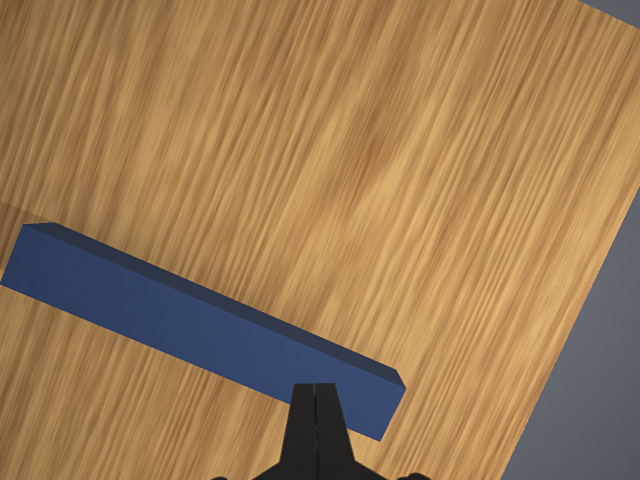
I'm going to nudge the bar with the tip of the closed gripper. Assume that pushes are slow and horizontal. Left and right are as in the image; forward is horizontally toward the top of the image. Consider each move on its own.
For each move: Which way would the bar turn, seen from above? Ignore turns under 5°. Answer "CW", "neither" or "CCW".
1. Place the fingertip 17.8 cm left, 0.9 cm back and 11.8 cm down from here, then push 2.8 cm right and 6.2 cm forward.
CW
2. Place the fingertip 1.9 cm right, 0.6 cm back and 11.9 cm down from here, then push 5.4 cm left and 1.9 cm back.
CW
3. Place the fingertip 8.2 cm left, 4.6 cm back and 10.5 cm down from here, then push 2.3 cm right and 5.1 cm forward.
CW
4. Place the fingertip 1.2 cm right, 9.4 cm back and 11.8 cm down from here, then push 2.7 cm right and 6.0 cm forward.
CCW
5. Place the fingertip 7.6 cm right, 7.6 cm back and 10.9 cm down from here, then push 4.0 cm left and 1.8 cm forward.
neither
